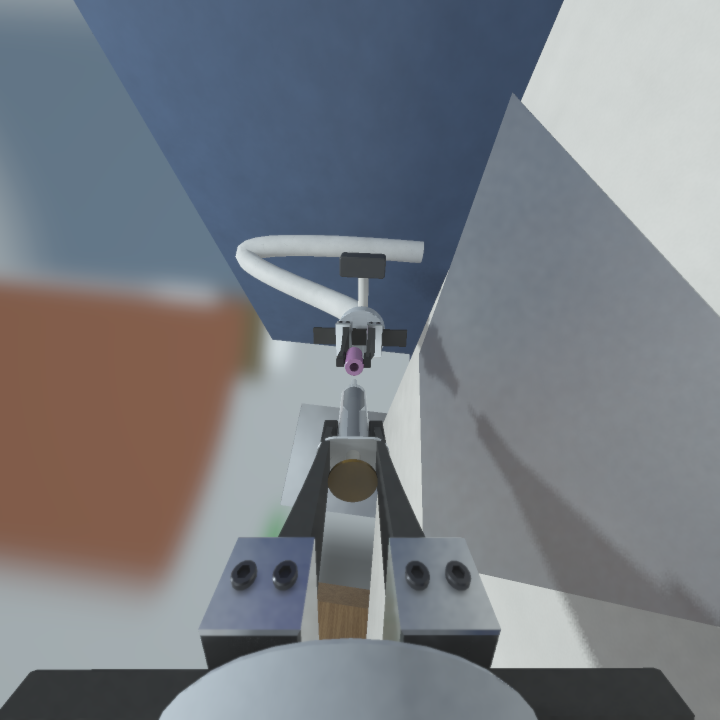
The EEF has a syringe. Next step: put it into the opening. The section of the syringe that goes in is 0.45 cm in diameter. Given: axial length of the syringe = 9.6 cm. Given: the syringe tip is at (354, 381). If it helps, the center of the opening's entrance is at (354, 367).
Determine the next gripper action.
It's lined up and straight, so push it straight in.

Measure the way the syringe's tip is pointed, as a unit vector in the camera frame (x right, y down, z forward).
[-0.01, -0.29, 0.96]

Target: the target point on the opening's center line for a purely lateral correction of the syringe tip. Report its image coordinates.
(354, 381)

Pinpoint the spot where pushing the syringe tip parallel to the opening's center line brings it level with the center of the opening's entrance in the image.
(354, 367)

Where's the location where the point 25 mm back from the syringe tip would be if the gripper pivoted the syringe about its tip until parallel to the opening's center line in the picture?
(353, 397)

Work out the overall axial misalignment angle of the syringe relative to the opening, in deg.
0°
